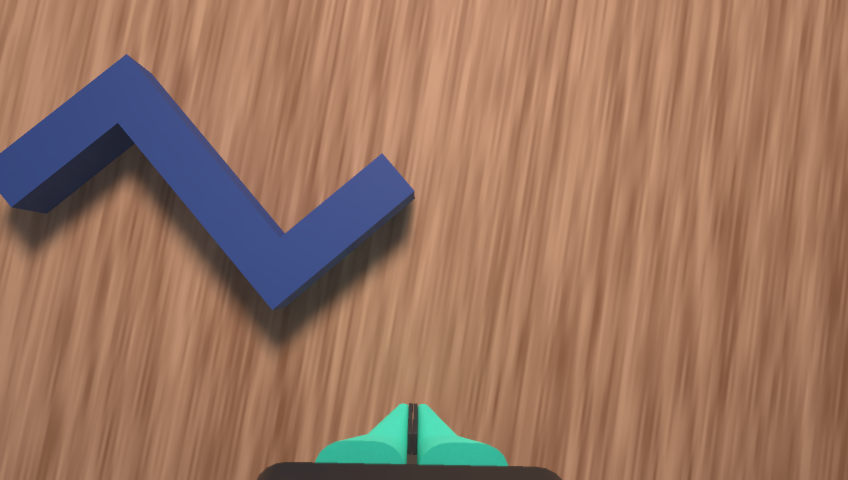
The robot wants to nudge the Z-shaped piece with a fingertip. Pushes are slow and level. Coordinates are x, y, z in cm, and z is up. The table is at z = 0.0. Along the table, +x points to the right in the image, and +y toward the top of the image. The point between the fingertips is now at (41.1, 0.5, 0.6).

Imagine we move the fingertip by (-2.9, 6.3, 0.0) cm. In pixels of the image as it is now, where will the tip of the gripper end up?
(320, 205)

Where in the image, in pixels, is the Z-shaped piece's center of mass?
(208, 184)

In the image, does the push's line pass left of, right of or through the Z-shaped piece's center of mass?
Right of it

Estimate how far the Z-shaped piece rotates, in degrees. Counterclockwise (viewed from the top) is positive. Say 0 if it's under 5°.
11
